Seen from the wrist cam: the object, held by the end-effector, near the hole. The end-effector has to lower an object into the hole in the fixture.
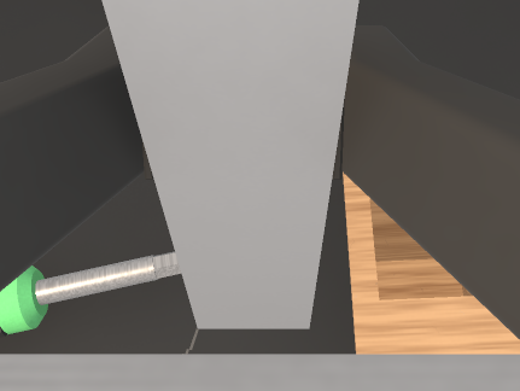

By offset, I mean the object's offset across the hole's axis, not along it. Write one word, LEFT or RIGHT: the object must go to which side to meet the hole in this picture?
RIGHT
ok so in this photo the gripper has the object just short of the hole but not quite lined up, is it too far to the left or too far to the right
too far to the left
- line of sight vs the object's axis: 20°
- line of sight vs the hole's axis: 23°
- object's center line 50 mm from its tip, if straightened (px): [212, 163]
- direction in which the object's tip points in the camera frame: [0.00, 0.56, 0.83]
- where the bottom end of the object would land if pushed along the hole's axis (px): [262, 295]
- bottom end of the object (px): [254, 274]
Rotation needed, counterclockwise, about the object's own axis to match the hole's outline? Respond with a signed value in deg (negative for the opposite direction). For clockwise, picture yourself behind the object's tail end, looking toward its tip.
0
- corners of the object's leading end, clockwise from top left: [203, 224], [306, 224], [309, 328], [197, 328]
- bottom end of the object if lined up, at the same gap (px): [432, 220]
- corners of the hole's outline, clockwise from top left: [369, 198], [474, 192], [493, 295], [379, 300]
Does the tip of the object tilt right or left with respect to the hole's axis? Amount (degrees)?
left, 7°
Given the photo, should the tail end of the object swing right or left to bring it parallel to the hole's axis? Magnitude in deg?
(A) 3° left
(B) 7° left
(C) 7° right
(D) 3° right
B
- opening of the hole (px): [428, 244]
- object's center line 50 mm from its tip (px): [248, 163]
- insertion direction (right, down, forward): [0.11, 0.56, 0.82]
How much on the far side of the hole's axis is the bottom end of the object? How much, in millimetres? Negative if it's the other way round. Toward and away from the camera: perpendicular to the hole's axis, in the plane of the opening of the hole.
-10.1
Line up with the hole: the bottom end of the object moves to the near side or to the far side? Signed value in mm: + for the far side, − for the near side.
+10.1
